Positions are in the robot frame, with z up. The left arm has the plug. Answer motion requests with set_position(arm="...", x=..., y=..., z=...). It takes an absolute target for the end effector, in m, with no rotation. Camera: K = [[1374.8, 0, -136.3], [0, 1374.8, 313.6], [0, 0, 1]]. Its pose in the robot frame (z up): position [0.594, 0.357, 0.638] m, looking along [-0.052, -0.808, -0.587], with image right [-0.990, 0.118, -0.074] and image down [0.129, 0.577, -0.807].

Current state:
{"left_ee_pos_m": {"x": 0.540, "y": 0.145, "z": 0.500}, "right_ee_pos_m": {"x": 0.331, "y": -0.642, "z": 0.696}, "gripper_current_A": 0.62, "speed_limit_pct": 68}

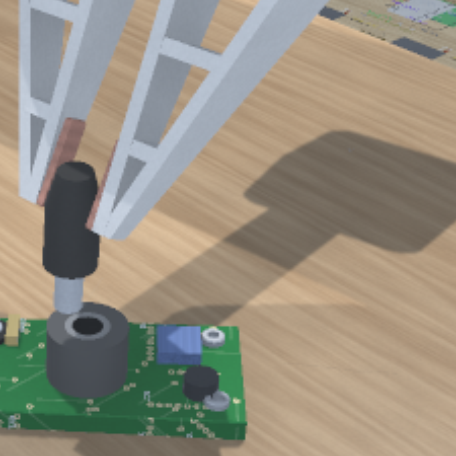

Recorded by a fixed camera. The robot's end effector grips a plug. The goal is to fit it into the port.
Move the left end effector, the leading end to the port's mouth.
set_position(arm="left", x=0.535, y=0.143, z=0.493)
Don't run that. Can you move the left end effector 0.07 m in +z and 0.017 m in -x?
set_position(arm="left", x=0.523, y=0.145, z=0.570)
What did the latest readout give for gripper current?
0.62 A
